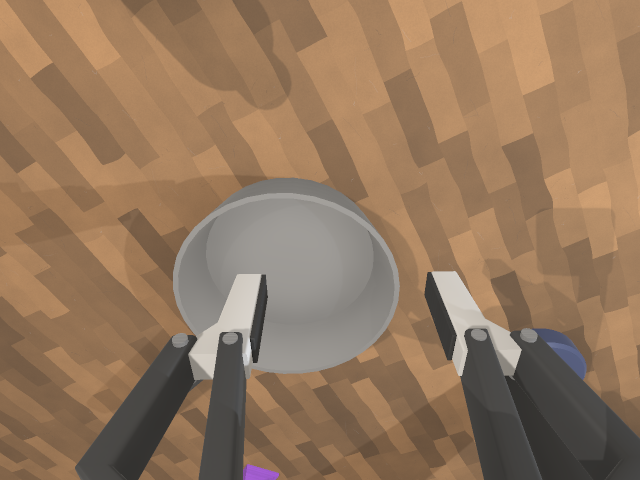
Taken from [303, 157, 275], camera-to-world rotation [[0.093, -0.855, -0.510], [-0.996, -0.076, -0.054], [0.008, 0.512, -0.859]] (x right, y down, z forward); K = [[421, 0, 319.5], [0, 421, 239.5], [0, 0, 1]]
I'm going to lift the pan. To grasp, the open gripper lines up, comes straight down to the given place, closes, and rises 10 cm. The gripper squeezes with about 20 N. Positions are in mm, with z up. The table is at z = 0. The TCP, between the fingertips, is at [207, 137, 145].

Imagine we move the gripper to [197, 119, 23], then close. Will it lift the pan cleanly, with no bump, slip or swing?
No
